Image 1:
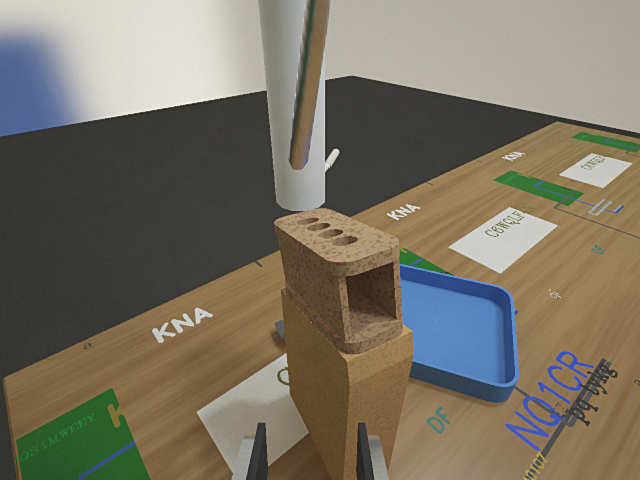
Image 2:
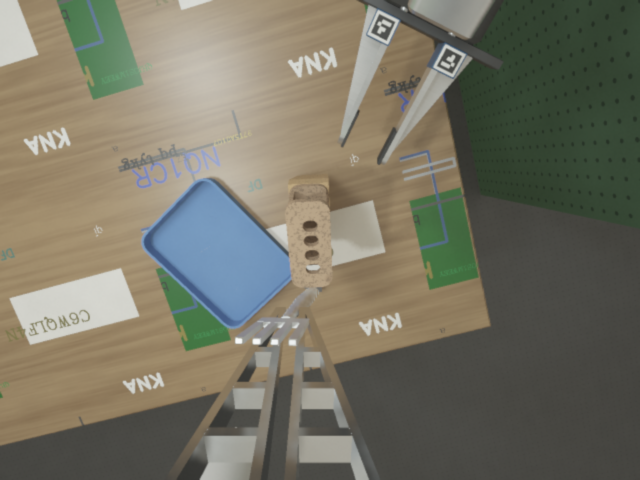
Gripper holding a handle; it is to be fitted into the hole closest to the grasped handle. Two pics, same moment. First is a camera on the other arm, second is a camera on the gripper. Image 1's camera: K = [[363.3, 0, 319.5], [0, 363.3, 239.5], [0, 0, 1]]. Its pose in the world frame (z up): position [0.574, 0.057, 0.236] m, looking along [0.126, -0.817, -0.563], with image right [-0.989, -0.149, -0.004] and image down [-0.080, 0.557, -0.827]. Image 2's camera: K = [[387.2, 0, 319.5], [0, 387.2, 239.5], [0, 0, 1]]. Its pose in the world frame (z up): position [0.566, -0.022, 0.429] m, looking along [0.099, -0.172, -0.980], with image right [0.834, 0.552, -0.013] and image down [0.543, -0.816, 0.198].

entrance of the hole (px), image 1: x=308, y=221
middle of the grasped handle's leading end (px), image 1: x=297, y=167
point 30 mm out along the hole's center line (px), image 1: x=299, y=159
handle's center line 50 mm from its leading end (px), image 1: x=311, y=57
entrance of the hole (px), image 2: x=313, y=268
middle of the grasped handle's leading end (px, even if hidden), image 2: x=312, y=292
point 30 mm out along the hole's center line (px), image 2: x=312, y=290
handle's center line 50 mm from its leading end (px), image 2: x=305, y=299
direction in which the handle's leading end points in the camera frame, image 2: [0.07, 0.04, 1.00]
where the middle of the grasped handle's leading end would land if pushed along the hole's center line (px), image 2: x=313, y=273
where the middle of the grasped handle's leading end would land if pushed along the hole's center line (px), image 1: x=304, y=219
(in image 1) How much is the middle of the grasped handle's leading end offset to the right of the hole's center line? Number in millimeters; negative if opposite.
-1
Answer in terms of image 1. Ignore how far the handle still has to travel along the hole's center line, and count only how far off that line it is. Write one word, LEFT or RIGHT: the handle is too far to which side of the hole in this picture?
LEFT
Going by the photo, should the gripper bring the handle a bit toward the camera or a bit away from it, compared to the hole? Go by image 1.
A bit toward the camera, 3 mm.
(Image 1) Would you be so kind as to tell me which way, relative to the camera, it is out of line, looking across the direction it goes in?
Away from the camera
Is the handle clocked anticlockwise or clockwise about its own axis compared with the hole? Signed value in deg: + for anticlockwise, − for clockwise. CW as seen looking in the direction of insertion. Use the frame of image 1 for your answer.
-3
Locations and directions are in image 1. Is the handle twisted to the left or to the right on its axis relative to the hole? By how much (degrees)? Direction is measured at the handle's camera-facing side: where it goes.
left, 3°
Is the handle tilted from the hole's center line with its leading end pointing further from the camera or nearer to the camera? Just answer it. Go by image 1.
further
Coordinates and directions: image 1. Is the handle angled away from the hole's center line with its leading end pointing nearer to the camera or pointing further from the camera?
further
